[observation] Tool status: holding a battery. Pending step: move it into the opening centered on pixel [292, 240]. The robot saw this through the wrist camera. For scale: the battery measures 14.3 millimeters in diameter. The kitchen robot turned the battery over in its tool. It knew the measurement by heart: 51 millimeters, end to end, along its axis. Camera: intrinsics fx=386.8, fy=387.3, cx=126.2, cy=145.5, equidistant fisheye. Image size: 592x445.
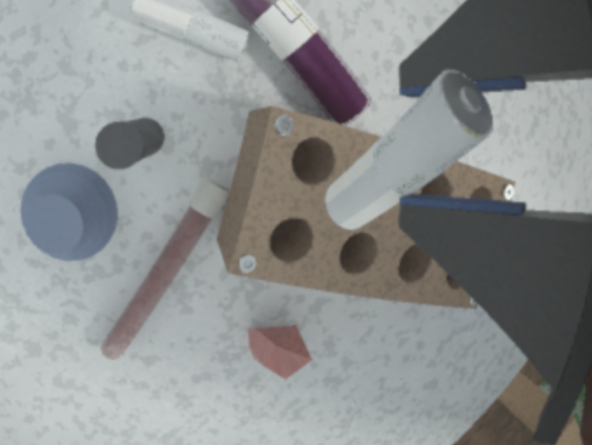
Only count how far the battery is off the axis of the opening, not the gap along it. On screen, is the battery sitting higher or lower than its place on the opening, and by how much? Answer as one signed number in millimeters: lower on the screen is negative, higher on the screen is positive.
+18.7 mm
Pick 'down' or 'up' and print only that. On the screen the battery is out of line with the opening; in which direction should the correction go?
down
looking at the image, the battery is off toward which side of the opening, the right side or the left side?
the right side
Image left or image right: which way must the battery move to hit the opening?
Image left
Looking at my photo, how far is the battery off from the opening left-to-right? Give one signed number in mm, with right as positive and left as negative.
+6.0 mm
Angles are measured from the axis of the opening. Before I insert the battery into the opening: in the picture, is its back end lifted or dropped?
Lifted
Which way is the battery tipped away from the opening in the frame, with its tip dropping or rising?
dropping
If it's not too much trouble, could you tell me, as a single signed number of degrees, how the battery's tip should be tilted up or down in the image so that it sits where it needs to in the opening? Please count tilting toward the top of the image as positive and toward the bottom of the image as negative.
+31°
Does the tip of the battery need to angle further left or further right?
Further right
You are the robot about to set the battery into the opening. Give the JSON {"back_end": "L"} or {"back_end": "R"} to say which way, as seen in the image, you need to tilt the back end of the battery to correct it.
{"back_end": "L"}
